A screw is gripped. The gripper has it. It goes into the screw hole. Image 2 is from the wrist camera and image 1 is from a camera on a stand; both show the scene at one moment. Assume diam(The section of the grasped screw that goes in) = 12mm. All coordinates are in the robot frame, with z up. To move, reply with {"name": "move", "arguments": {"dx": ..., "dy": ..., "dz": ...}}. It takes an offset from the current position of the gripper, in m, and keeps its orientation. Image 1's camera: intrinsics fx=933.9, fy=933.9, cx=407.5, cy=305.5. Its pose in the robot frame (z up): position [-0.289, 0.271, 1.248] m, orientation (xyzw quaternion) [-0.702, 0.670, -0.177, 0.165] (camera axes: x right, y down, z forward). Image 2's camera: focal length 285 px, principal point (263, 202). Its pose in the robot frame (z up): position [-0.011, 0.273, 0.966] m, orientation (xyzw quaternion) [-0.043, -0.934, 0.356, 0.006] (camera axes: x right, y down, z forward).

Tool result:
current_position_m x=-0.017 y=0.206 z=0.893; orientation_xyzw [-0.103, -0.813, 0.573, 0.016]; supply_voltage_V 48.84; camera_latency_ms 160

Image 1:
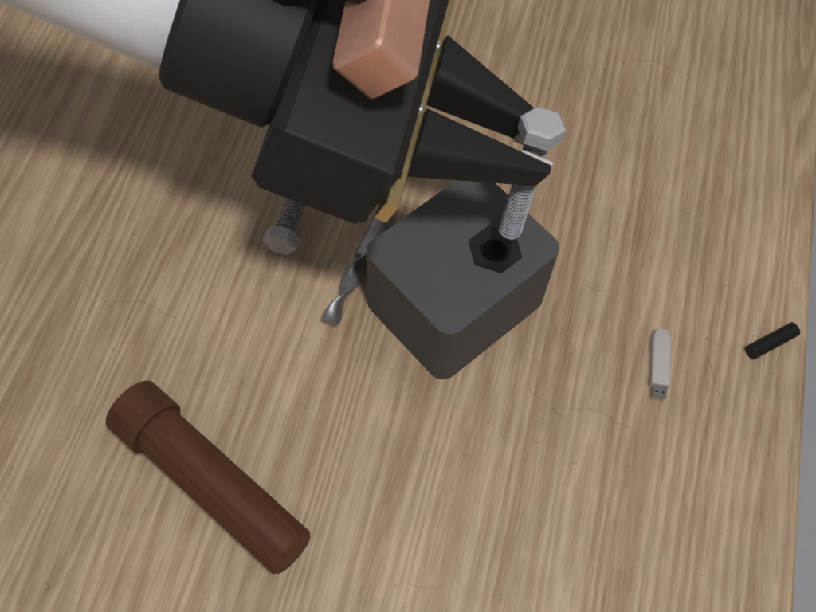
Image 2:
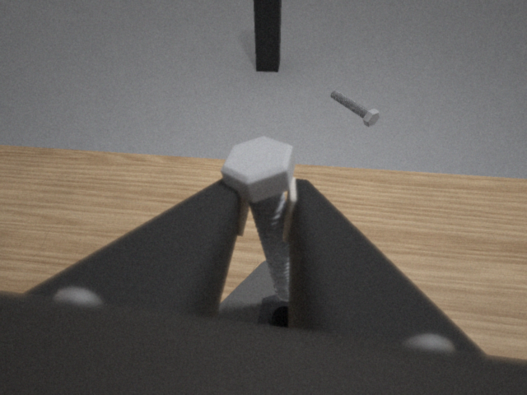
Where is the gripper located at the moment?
x=-0.017 y=0.206 z=0.893
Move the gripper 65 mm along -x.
{"name": "move", "arguments": {"dx": -0.065, "dy": 0.000, "dz": 0.000}}
